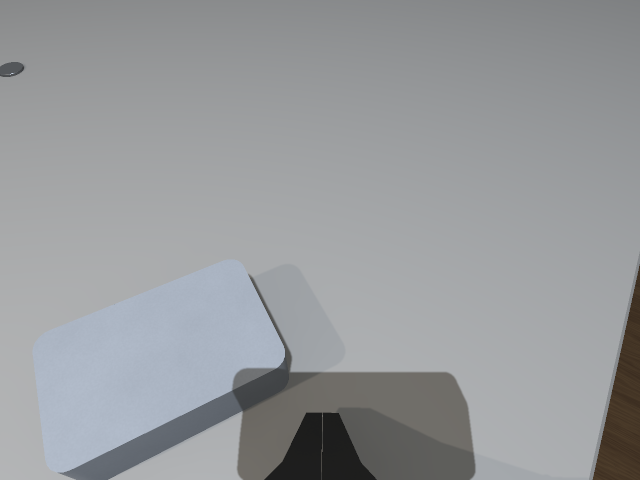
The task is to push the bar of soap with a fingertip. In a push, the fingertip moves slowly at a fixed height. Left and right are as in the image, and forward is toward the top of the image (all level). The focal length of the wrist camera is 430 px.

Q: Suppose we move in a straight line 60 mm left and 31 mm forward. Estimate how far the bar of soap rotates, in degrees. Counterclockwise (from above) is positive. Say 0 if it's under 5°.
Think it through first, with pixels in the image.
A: The push goes from (322, 425) to (181, 348).
In the image, it goes mostly left.
The center of mass is at (167, 361). Projected to the push's height, it's at (170, 365).
The push's line passes above the center of mass.
Pushing left, above the center of mass, turns it counterclockwise.
Answer: 24

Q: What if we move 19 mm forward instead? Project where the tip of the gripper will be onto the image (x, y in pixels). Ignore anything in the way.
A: (322, 376)
